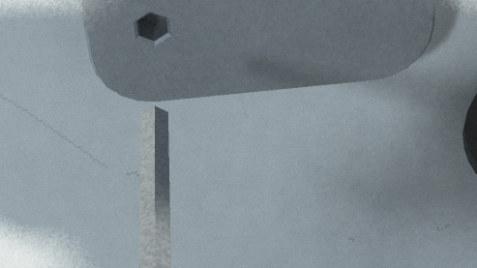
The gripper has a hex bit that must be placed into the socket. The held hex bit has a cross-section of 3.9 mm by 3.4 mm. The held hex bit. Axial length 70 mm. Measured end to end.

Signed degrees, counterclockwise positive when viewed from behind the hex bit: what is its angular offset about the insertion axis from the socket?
-6.4
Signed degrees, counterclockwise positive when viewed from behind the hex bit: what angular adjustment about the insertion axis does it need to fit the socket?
+6.4
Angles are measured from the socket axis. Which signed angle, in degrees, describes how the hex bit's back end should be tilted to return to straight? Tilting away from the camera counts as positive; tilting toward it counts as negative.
+3.8°
